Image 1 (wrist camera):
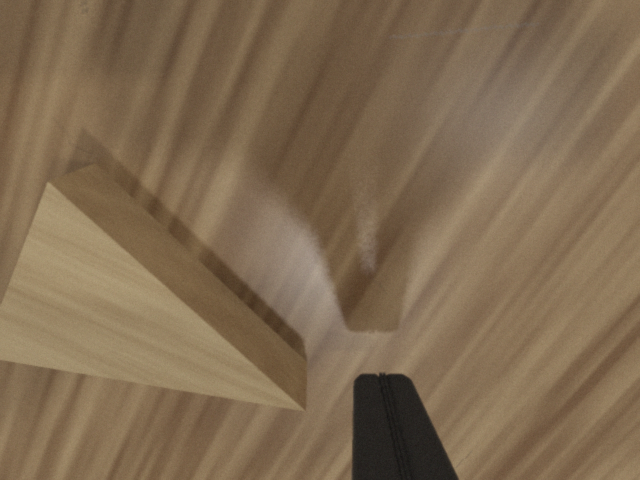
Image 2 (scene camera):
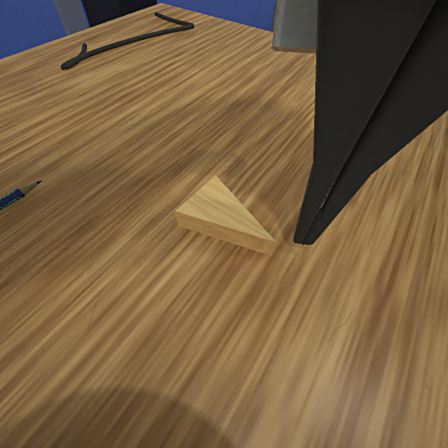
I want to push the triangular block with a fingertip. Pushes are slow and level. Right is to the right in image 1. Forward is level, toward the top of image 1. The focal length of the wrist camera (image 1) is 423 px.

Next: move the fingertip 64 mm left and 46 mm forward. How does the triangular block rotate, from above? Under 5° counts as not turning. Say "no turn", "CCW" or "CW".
CCW
